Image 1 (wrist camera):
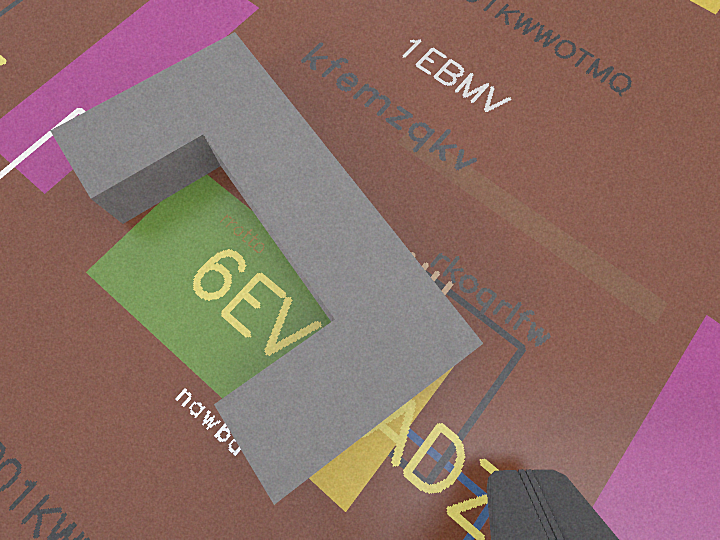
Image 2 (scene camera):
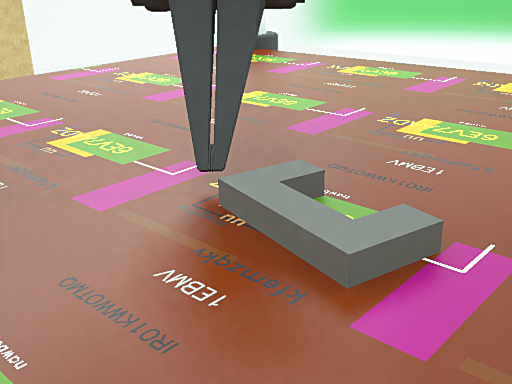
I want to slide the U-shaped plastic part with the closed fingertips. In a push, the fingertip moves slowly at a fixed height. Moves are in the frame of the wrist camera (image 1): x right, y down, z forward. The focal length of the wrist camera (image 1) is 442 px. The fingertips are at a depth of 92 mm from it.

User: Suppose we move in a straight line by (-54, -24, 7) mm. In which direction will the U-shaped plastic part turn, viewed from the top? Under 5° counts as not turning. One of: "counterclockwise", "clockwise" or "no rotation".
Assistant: clockwise
